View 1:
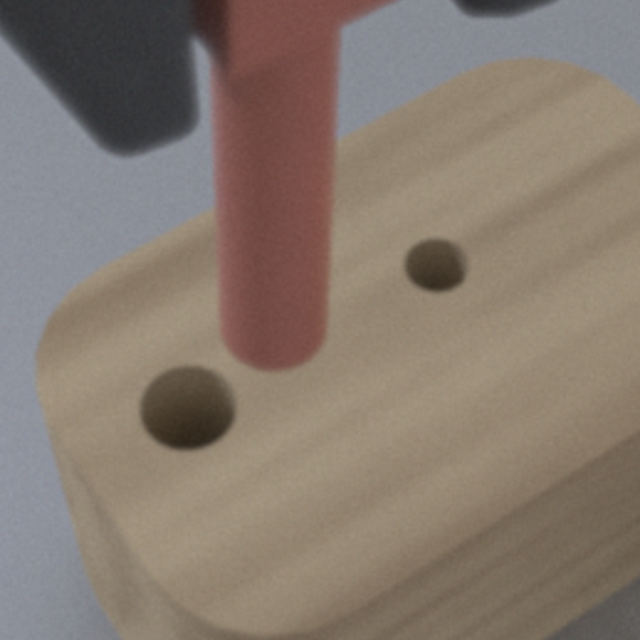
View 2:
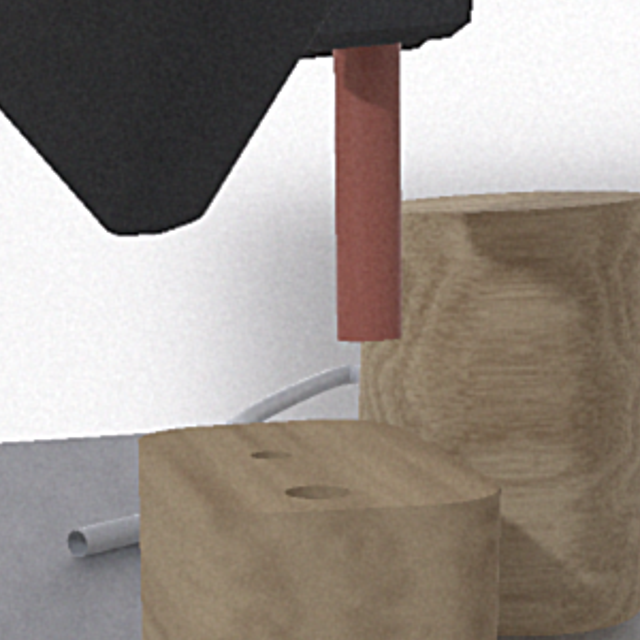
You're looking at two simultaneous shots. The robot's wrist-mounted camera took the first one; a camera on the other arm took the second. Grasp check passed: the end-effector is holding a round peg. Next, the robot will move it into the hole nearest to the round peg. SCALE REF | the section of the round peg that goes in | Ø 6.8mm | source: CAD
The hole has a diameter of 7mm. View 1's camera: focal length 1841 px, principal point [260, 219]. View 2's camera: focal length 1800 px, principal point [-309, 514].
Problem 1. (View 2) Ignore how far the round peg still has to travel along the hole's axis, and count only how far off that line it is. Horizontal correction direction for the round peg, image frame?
left
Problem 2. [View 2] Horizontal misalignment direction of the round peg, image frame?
right
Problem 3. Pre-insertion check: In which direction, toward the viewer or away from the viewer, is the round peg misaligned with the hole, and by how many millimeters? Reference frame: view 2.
Away from the viewer, 5.2 mm
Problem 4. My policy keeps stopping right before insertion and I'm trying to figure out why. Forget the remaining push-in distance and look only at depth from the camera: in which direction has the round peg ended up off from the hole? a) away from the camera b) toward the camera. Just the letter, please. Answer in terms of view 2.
a
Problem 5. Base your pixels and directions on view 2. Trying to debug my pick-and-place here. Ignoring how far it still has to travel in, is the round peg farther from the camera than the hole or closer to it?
Farther
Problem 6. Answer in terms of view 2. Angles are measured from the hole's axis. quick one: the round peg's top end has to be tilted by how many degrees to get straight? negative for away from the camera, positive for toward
+2°
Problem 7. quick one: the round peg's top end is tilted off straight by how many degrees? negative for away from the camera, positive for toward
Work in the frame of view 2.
-2°
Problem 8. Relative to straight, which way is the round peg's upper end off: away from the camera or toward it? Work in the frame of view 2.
Its upper end is off away from the camera.
